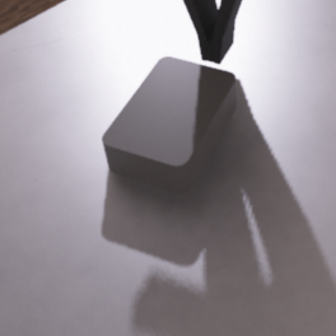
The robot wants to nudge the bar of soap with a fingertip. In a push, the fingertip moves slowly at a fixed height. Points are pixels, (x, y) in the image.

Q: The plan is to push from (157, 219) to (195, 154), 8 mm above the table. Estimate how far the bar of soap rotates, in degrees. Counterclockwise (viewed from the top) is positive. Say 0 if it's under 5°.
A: 17
